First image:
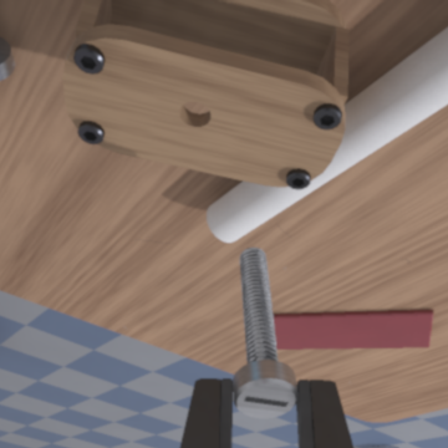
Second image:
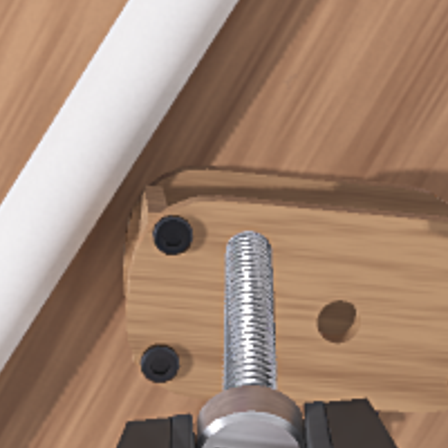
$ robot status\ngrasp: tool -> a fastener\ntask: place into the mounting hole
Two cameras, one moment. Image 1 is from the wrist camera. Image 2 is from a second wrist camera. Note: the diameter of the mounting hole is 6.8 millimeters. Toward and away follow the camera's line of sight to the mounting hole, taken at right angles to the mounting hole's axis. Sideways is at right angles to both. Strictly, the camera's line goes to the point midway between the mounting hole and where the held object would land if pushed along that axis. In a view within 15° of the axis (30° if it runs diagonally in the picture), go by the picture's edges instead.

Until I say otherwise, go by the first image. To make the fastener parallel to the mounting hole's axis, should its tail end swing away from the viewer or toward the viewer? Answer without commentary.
Away

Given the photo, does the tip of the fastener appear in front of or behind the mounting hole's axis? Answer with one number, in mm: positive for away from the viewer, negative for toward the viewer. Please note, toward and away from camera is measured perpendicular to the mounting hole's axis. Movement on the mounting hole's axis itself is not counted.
+17.0

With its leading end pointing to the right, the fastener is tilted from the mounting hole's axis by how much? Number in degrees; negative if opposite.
-6

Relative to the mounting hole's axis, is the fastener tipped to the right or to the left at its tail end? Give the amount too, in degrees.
Right, 6°

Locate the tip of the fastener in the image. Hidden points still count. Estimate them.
(252, 257)

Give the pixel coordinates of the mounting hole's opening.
(195, 114)

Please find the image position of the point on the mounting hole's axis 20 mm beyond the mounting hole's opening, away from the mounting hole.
(182, 190)

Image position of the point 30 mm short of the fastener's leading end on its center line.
(262, 360)

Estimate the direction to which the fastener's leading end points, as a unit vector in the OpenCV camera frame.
[-0.04, -0.73, 0.68]

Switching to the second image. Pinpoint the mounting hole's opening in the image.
(339, 322)

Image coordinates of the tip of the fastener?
(248, 249)

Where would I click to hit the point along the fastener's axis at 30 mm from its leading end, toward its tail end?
(250, 399)

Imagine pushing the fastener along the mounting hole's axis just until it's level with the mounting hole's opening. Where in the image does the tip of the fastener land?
(231, 212)

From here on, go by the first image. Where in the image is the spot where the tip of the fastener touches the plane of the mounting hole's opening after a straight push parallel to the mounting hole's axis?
(260, 180)

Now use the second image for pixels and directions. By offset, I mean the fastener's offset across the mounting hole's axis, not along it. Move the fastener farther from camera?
Yes

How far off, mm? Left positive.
6.1 mm

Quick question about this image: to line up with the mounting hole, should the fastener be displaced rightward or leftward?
It should be displaced rightward.
